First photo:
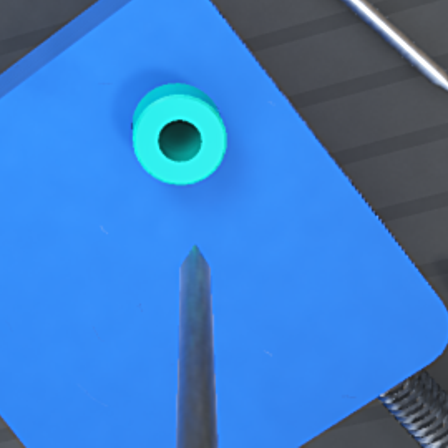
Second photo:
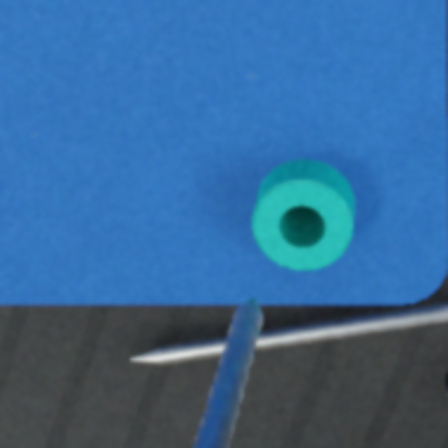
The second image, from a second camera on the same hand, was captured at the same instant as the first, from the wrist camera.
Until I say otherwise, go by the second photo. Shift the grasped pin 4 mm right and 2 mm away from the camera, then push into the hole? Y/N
No. Swing the grasped pin's back end 6.3 degrees away from the camera, pivoting on its tip. Then make that move, and push it straight in.
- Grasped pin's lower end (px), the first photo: (195, 246)
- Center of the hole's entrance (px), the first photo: (179, 141)
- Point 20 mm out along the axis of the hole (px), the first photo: (191, 196)
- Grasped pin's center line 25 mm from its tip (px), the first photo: (196, 400)
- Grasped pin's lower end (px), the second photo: (253, 298)
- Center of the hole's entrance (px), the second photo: (302, 226)
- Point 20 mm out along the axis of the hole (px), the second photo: (290, 306)
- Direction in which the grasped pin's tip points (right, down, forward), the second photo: [0.07, -0.16, 0.98]
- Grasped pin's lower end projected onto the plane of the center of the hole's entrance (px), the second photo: (272, 207)
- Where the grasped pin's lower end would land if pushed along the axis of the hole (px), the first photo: (180, 173)
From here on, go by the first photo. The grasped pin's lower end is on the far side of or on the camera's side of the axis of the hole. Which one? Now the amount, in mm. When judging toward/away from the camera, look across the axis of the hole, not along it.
Far side, 5 mm
